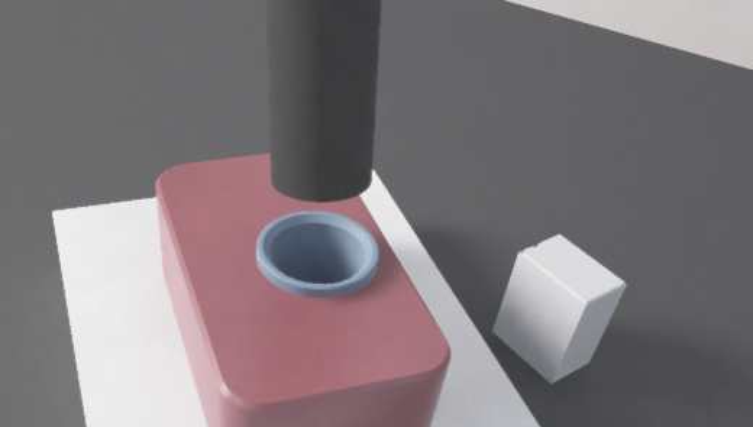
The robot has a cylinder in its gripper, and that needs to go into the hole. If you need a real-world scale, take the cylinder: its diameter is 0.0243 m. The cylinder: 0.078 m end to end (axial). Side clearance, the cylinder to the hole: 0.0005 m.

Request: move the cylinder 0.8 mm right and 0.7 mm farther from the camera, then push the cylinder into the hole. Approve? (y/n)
No. Swing the cylinder's tail end 4° right and 9° closer to the camera, pivoting on its bottom. Then make that move, and guide it straight in.
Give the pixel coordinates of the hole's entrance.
[318, 247]
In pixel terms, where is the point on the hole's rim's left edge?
[269, 242]
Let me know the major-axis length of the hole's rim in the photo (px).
97
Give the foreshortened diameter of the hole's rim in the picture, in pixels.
61
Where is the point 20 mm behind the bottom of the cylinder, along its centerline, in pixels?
[322, 97]
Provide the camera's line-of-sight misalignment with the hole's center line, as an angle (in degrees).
51
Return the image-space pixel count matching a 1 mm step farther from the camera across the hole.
2.4
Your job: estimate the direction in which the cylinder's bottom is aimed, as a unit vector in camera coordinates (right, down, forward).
[0.01, 0.80, 0.61]
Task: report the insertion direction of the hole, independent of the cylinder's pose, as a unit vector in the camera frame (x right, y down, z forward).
[-0.05, 0.69, 0.72]
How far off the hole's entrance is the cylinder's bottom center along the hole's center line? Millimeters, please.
21.4 mm
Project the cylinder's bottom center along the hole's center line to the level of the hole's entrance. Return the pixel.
[314, 248]
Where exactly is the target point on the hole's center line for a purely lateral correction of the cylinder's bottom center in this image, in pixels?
[324, 177]
